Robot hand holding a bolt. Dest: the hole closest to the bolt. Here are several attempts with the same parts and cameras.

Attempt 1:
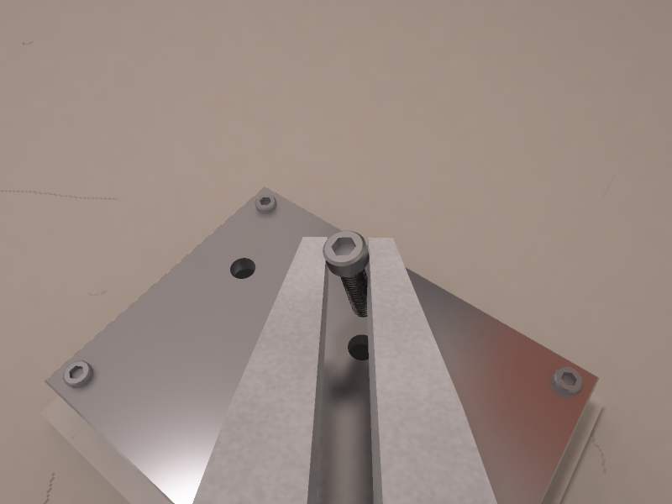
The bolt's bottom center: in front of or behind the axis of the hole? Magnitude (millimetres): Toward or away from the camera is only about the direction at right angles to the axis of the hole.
2.4 mm behind

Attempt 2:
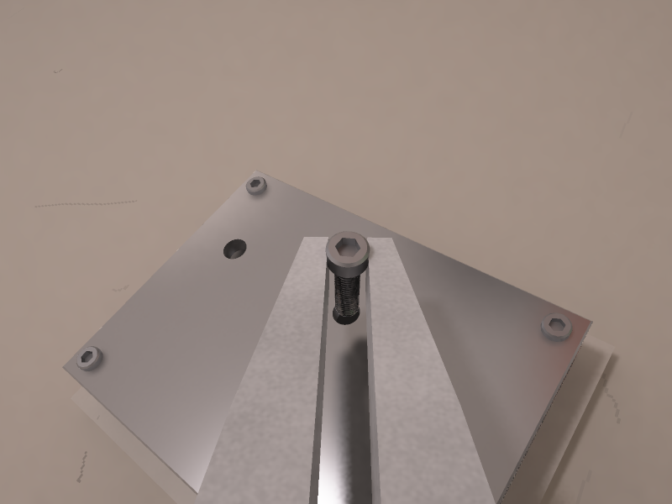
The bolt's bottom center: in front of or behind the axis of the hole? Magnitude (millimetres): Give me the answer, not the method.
4.5 mm in front

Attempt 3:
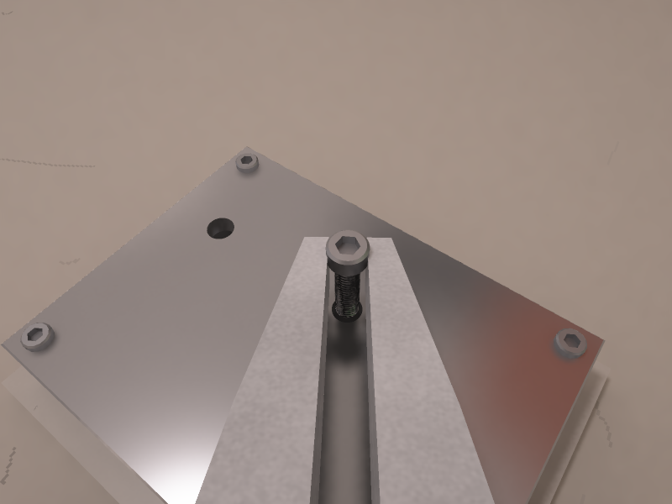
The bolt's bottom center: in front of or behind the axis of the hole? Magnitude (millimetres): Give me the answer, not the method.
0.0 mm

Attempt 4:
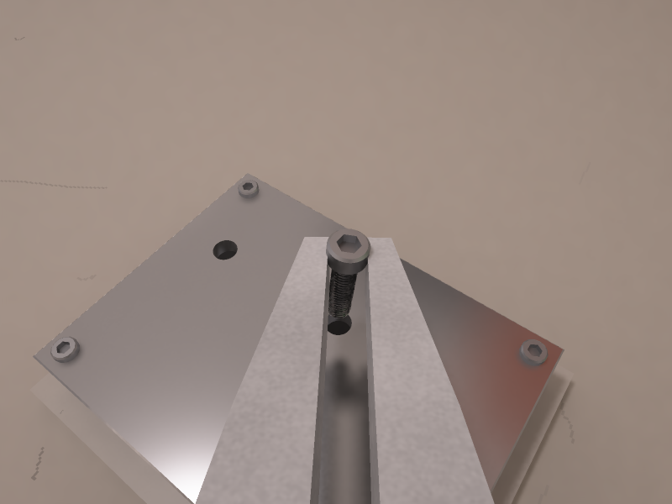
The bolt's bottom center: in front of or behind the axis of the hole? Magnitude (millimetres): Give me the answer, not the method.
4.7 mm in front
